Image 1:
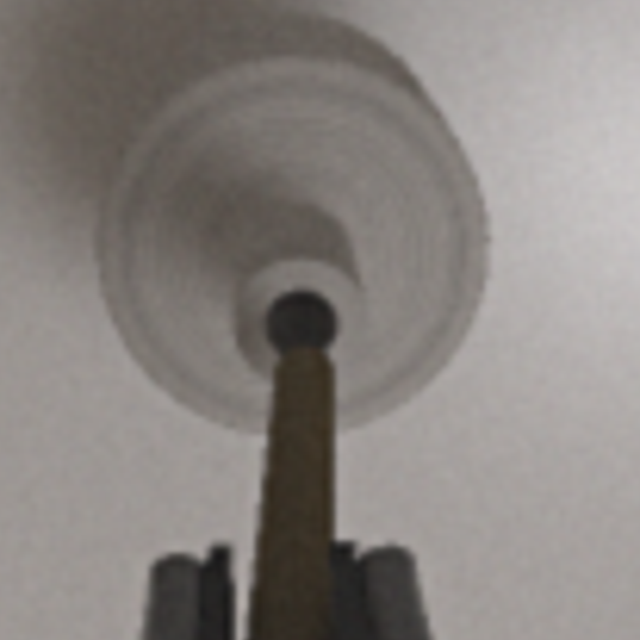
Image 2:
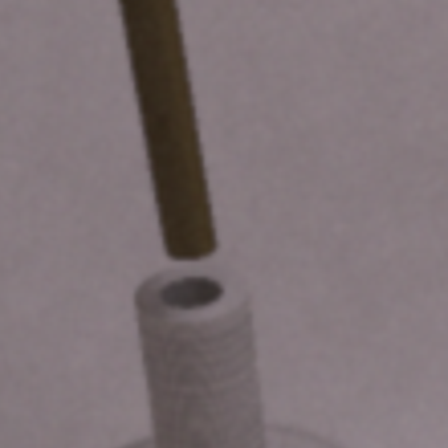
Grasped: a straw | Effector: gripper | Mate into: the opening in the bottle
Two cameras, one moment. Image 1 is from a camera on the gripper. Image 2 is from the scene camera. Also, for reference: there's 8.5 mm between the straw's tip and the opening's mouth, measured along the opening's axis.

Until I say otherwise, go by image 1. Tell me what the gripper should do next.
Swing the straw's back end 2° right, pivoting on its leading end. Move the straw 3 mm closer to the camera. Then slide it straight in.
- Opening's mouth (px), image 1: (301, 325)
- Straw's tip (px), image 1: (305, 376)
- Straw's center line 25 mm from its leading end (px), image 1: (301, 451)
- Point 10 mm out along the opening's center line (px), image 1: (303, 349)
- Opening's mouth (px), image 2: (191, 292)
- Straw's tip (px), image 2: (191, 247)
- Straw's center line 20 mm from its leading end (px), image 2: (166, 106)
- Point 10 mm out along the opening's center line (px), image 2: (183, 225)
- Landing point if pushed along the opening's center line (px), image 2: (198, 305)
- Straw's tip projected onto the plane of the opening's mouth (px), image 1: (303, 355)

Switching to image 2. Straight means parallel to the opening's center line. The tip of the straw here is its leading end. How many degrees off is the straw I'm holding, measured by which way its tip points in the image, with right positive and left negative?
2°

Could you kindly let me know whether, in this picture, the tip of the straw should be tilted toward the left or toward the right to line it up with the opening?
The tip should be tilted toward the left.
